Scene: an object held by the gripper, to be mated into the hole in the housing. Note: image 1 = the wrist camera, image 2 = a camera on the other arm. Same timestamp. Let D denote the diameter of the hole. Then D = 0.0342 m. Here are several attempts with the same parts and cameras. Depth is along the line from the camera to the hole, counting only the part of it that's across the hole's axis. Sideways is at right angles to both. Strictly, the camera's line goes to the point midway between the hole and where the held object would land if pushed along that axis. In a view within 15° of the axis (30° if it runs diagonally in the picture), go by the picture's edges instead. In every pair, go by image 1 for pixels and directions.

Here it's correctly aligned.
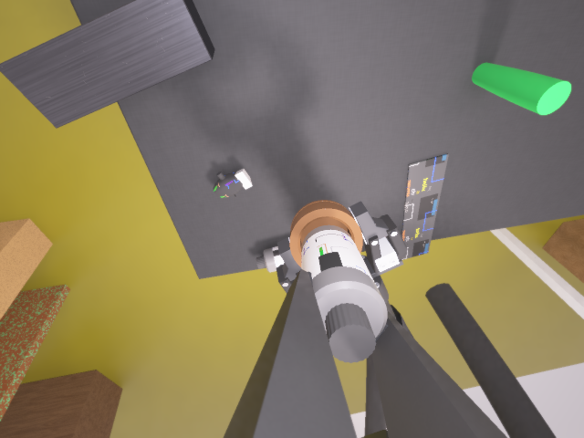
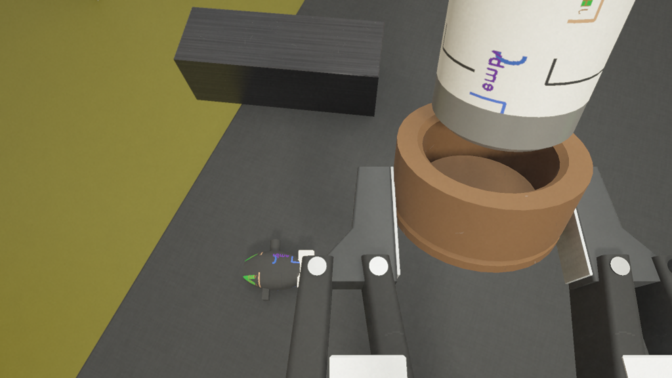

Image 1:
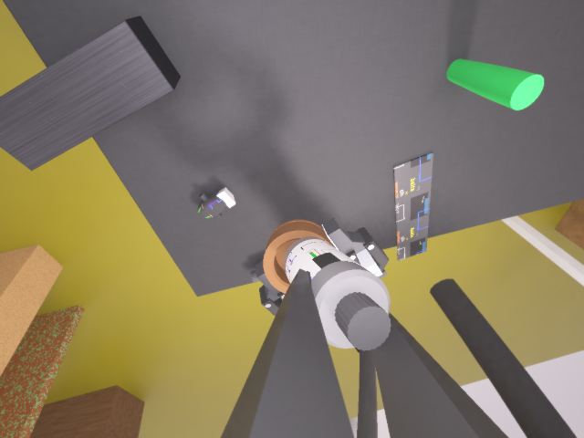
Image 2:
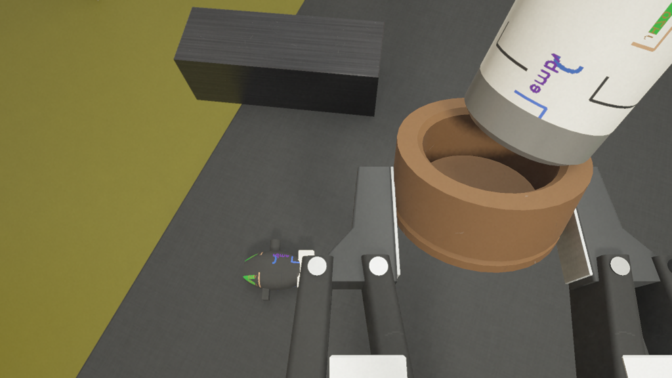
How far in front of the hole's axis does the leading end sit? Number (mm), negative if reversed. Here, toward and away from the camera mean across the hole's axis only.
4.3

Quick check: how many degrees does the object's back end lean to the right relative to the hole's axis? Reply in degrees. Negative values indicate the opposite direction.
13

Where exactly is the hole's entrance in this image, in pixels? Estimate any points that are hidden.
x=299, y=264

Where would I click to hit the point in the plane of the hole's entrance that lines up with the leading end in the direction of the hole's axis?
x=308, y=258

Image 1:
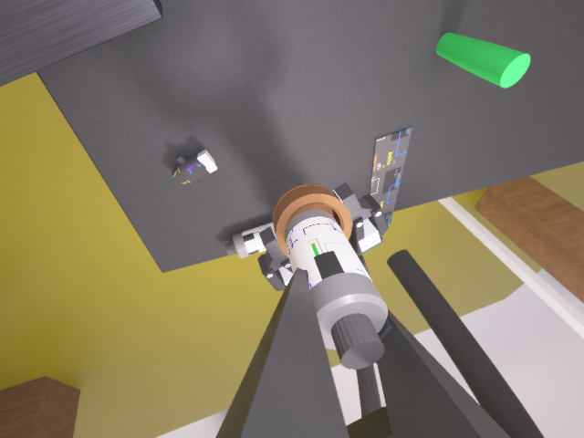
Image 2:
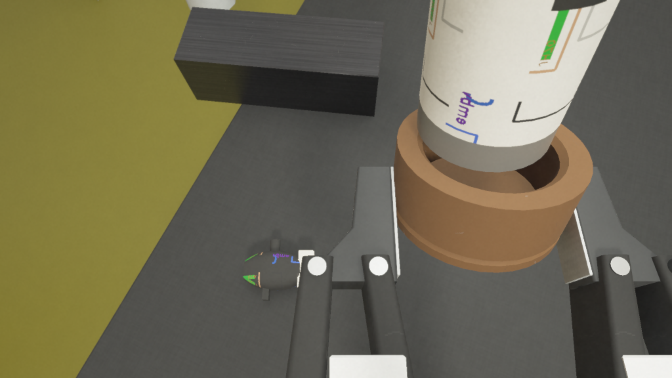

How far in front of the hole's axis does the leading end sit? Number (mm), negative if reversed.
2.4

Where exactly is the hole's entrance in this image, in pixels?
x=314, y=230

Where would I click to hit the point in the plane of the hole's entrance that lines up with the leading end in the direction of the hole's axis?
x=309, y=229
